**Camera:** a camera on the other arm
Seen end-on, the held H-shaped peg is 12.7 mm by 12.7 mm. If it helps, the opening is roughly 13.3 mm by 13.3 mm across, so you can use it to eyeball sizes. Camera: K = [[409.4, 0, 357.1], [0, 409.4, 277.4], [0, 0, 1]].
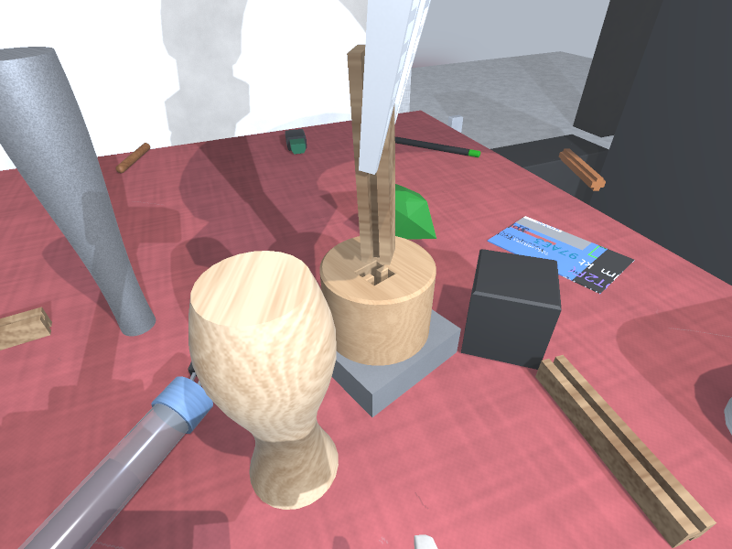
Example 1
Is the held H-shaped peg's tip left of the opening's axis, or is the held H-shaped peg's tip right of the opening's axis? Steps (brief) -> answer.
Leading end at (378, 254), opening at (375, 272)
Gap along the axis ≈ 9.9 mm
Pushed straight in, it lands at (378, 272)
Its miss has a component of 3.2 px right
Scale that way ≈ 2.15 px/mm
Offset = 3.2 / 2.15 = 1.5 mm
Answer: Right
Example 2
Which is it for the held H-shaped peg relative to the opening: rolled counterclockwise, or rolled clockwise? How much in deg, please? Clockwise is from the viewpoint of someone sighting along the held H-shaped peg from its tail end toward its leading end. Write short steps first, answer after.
Across its leading end, its midline runs from (365, 253) to (392, 256)
Matched to the opening, that would run from (369, 249) to (388, 261)
So it's rolled about 35° counterclockwise
Answer: Counterclockwise, 35°
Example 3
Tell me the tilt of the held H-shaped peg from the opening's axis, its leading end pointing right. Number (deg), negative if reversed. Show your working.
Leading end at (378, 254)
30 mm back along its center line: (376, 195)
If it were straight, that would be at (379, 194)
The difference has a component of 2.8 px left
At about 2.48 px/mm, that's 2.8 / 2.48 = 1.1 mm
Its tail end leans asin(1.1 / 30) = 2° that way, so its leading end points right
Answer: 2
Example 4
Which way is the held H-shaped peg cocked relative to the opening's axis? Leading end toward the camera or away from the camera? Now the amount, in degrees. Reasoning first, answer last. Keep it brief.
If it were straight, the held H-shaped peg would be seen about 55° from end-on
It's seen about 53° from end-on
Its tail end leans 55 - 53 = 2° toward the camera, so its leading end points away from the camera
Answer: Away, 2°
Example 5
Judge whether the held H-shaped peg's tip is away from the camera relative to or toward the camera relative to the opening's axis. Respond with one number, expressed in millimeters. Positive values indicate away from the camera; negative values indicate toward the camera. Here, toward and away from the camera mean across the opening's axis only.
-0.1
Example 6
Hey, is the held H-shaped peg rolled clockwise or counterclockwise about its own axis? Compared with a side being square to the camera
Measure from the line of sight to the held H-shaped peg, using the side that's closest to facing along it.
Clockwise
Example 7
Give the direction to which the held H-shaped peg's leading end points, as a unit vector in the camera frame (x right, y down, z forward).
[0.06, 0.76, 0.64]
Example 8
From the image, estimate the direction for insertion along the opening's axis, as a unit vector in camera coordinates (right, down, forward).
[0.02, 0.79, 0.62]
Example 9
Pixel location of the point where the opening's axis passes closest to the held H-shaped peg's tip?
(375, 254)
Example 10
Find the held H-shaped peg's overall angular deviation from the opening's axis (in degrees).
3°
